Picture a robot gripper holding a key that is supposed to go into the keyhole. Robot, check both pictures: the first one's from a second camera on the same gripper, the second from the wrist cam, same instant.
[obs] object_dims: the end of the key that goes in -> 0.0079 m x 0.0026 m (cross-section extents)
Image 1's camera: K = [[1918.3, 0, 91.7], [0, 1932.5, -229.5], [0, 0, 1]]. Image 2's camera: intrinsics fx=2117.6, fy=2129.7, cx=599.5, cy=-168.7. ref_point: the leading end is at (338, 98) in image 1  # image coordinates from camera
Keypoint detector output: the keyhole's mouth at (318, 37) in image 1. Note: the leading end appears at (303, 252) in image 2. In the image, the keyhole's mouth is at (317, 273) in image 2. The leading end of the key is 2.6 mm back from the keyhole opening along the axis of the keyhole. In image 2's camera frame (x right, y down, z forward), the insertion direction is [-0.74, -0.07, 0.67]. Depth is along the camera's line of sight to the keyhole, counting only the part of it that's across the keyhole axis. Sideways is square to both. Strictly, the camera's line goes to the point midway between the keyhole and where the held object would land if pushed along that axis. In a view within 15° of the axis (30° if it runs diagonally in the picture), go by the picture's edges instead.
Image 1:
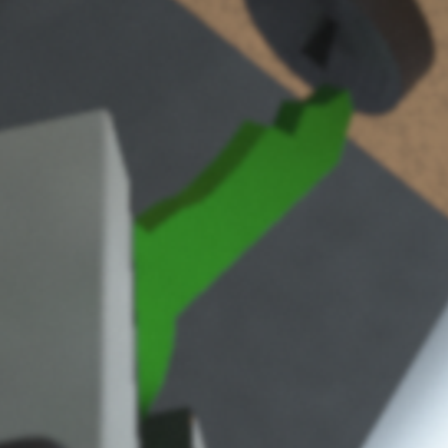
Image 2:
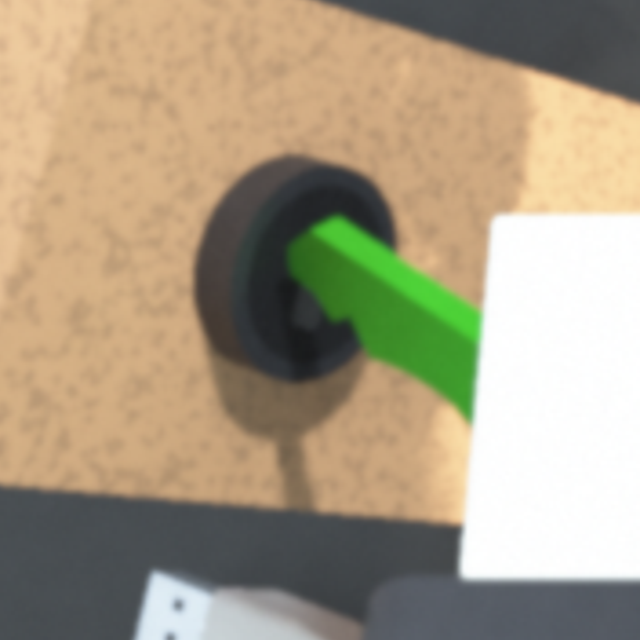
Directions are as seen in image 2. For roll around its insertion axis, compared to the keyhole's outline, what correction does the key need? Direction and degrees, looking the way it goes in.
Clockwise 33°
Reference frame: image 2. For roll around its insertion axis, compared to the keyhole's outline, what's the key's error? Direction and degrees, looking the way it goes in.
Counterclockwise 33°
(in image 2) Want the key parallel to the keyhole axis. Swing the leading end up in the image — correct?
no
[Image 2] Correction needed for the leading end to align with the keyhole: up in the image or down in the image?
down
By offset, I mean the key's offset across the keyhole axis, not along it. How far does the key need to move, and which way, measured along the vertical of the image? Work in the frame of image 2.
1.1 mm toward the bottom
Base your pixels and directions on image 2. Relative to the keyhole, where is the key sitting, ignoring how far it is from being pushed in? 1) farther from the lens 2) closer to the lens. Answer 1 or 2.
2
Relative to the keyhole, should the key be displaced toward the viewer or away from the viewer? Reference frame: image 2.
Away from the viewer
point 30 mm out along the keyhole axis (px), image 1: (76, 291)
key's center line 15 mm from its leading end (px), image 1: (225, 201)
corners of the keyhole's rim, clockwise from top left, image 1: (311, 2), (339, 23), (325, 71), (299, 51)
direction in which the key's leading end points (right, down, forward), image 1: [0.67, -0.43, 0.61]
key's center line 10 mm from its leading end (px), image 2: (384, 308)
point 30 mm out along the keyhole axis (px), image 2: (601, 364)
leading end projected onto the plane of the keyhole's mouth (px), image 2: (281, 246)
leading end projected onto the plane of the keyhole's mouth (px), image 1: (357, 78)
